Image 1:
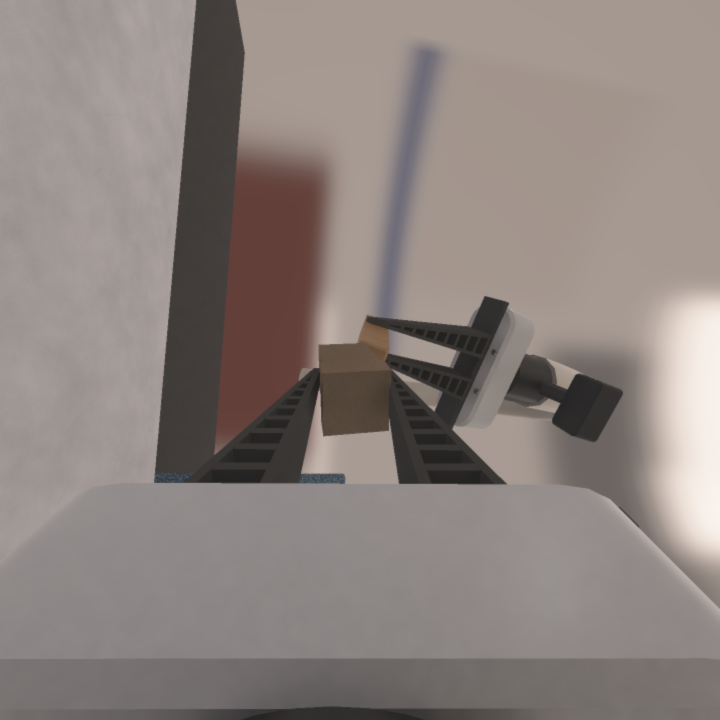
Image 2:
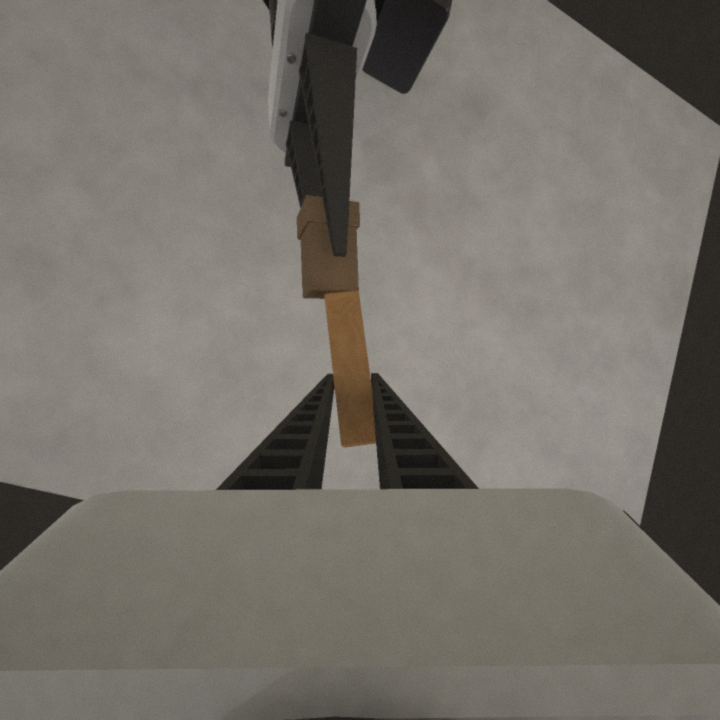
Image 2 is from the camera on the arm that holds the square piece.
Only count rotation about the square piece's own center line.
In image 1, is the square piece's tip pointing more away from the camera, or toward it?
toward
